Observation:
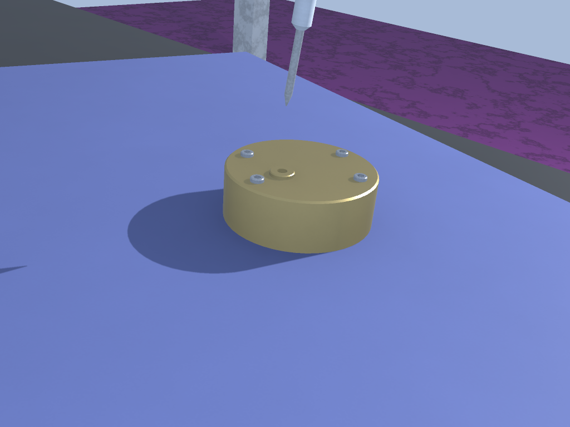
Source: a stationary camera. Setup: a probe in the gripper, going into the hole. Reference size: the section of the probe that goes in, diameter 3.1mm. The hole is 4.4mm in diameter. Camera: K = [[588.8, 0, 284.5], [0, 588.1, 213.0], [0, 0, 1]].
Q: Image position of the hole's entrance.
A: [282, 170]
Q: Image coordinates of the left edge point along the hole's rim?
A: [276, 170]
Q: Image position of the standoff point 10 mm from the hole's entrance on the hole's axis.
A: [284, 148]
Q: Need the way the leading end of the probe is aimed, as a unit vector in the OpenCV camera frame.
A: [-0.17, 0.85, 0.50]
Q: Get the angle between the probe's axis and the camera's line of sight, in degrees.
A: 70
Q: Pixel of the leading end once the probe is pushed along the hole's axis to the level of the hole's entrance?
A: [280, 171]
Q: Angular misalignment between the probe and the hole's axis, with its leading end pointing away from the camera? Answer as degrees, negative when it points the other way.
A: 3
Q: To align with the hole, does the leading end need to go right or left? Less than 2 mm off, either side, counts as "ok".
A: ok
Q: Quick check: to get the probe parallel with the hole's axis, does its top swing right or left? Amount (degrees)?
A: 5 degrees left
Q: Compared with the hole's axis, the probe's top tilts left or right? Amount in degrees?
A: 5 degrees right
